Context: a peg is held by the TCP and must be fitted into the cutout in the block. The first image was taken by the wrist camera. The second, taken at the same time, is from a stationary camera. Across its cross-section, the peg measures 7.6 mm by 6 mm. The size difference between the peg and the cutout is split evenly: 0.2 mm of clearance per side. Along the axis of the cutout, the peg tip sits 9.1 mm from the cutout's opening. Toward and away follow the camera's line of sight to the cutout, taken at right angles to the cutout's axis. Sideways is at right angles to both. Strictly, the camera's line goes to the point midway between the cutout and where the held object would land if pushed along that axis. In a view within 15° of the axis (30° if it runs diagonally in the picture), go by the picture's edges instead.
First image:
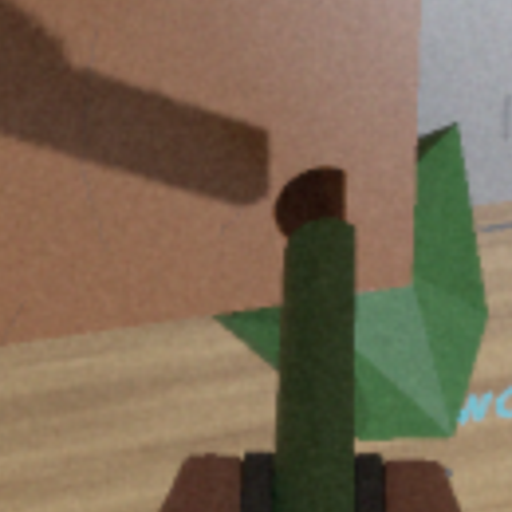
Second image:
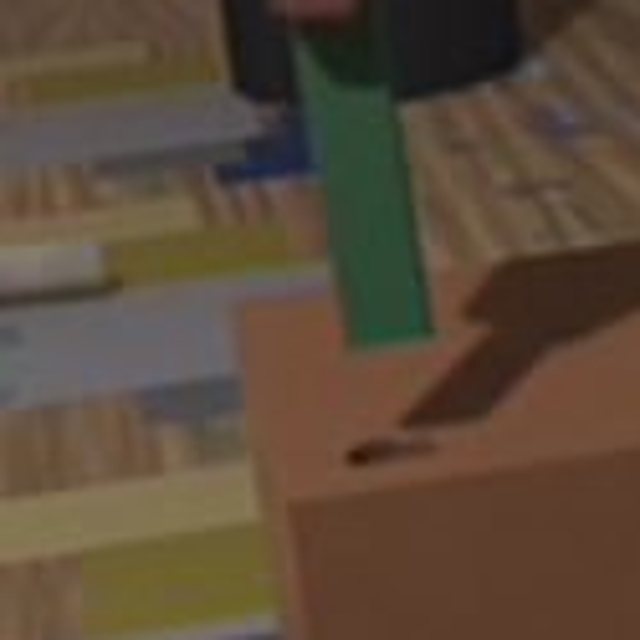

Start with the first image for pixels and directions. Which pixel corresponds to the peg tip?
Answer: [328, 256]

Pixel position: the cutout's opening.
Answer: [319, 207]

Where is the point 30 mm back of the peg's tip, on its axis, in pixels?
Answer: [323, 492]

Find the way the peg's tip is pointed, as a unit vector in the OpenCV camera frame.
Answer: [0.04, -0.62, 0.78]

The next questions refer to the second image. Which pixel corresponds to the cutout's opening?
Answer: [392, 450]

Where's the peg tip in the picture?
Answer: [390, 343]

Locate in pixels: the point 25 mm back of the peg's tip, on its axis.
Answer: [340, 49]

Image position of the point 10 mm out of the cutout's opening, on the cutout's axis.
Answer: [377, 340]

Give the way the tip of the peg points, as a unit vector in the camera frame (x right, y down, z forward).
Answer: [0.15, 0.98, 0.11]

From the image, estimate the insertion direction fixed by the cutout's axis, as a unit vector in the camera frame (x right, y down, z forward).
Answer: [0.07, 0.93, 0.36]

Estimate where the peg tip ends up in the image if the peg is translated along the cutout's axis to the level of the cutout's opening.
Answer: [404, 443]

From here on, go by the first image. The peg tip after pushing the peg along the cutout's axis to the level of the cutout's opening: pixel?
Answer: [302, 198]

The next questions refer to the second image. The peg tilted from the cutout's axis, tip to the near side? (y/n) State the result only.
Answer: Yes

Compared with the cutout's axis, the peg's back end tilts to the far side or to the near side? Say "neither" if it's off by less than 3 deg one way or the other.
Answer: Far side

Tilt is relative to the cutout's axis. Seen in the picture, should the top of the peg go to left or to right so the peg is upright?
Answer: right

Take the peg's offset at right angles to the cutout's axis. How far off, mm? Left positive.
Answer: -1.1 mm

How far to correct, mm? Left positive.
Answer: 1.1 mm

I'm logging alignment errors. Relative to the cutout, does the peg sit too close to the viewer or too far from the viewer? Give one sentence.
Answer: It sits too far from the viewer.

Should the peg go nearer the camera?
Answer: Yes

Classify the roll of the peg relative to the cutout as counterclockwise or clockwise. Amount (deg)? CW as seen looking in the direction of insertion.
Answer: Clockwise, 1 deg

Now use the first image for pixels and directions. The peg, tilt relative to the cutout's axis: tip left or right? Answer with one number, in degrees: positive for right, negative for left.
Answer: +15
